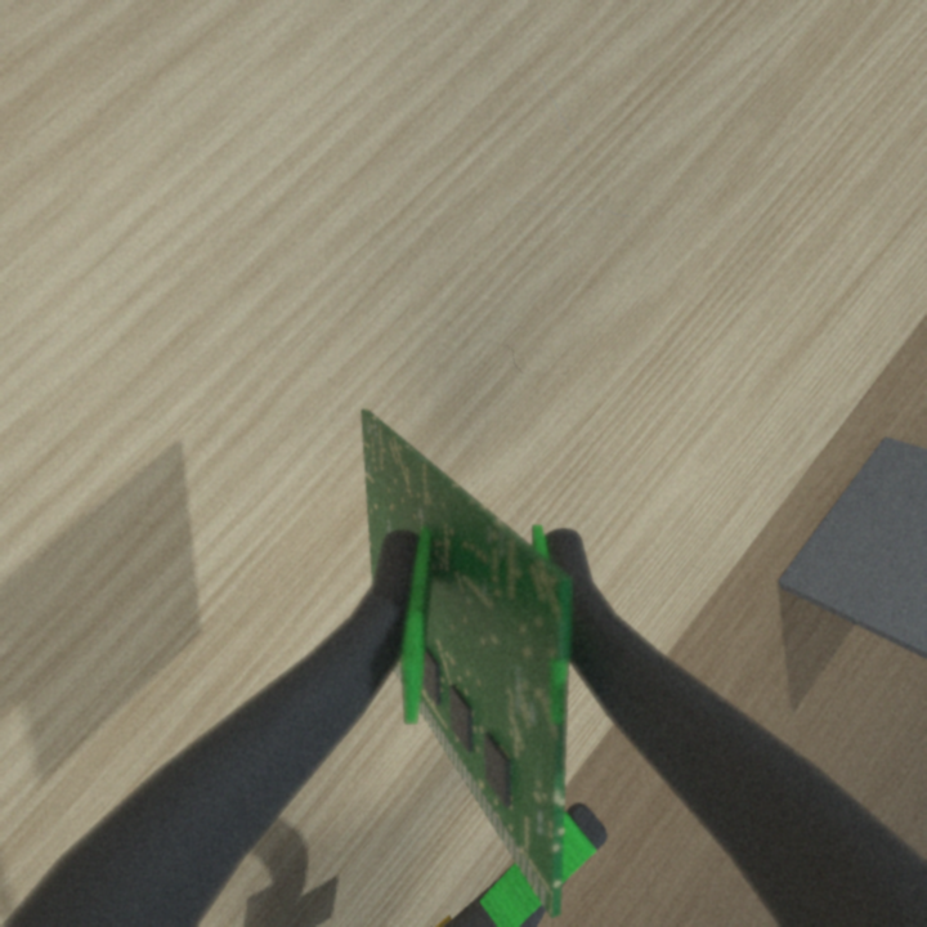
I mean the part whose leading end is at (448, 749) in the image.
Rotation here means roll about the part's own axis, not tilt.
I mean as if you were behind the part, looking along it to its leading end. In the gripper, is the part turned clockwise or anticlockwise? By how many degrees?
Anticlockwise, 25°
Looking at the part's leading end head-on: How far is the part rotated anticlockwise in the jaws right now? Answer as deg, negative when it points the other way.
-25
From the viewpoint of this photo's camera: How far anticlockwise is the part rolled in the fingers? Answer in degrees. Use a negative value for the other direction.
25
